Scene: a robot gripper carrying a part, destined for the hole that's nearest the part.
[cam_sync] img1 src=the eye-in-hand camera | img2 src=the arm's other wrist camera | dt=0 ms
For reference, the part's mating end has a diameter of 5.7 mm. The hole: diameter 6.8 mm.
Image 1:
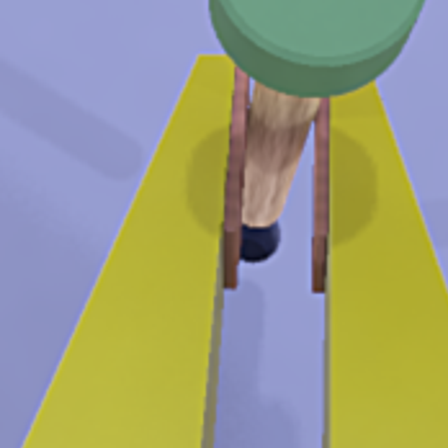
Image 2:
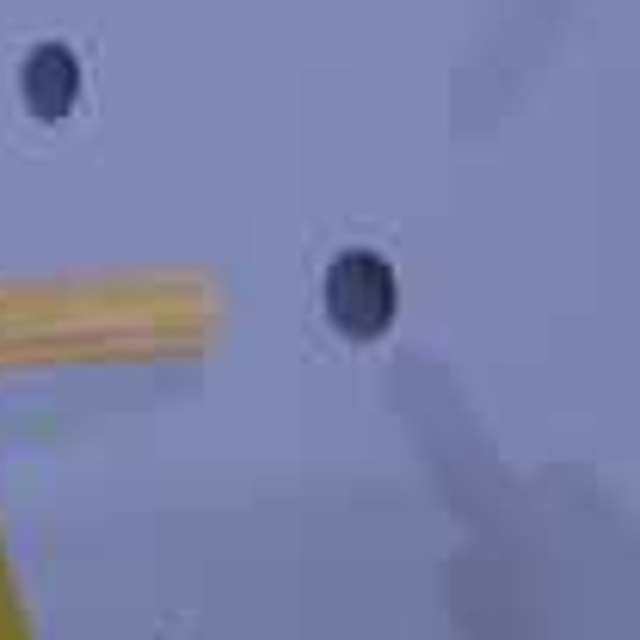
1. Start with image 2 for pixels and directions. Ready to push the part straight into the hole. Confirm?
Yes. It's lined up and straight, so push it straight in.
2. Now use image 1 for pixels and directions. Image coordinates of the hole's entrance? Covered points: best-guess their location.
(252, 235)
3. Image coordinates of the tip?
(258, 201)
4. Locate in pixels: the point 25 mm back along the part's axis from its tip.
(273, 141)
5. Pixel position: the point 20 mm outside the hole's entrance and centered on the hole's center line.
(263, 197)
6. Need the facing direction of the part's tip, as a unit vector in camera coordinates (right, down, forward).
[-0.05, 0.33, 0.94]
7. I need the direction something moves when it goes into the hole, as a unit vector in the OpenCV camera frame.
[-0.05, 0.33, 0.94]
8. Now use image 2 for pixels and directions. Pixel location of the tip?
(190, 312)
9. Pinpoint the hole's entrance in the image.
(358, 295)
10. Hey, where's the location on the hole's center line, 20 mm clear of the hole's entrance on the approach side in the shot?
(177, 308)
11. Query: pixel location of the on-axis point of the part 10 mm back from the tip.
(87, 319)
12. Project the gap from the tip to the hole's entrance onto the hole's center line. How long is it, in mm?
18.3 mm
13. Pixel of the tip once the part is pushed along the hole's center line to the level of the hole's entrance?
(355, 300)
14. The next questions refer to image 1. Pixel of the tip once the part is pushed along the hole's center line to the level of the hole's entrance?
(249, 234)
